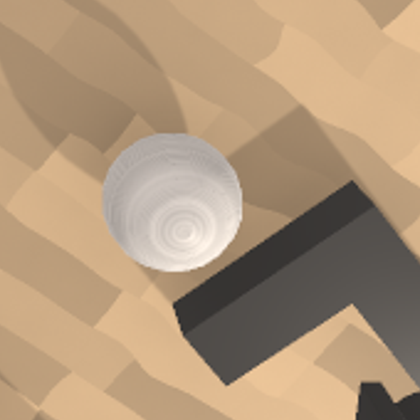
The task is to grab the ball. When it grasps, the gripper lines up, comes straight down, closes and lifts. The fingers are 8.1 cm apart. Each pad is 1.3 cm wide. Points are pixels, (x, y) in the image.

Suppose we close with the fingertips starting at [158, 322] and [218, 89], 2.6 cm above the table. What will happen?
It's held firmly, and lifts cleanly.
